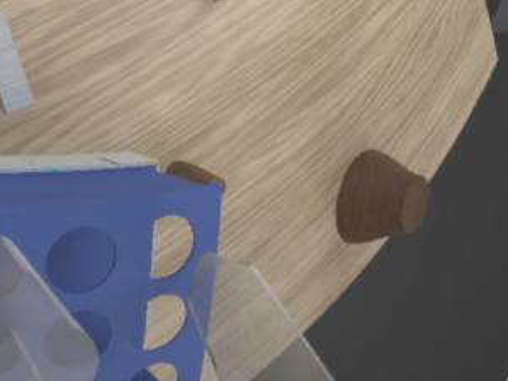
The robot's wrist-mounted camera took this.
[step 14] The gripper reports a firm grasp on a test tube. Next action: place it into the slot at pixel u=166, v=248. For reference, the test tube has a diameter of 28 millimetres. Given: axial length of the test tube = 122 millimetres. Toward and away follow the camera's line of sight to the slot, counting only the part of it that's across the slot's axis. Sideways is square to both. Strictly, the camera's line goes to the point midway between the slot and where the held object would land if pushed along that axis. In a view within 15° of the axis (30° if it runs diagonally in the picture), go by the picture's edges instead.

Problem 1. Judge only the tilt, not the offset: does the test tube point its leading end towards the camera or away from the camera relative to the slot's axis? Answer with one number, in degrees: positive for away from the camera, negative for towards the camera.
11.1

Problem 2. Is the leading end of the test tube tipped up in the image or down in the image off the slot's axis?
Up

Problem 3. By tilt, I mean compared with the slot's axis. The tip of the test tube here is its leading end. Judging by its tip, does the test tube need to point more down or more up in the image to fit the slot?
down

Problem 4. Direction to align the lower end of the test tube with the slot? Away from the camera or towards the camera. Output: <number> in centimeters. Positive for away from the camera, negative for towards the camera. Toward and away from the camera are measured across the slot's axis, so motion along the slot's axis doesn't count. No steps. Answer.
-1.6

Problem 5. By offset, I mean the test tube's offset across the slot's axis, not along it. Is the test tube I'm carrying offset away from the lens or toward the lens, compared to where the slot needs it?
It's offset away from the lens.
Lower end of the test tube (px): (207, 259)
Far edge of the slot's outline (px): (189, 259)
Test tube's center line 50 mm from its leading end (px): (246, 331)
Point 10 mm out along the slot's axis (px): (179, 255)
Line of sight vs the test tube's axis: 36.0°
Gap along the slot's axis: 0.8 cm
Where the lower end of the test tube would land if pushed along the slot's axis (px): (197, 253)
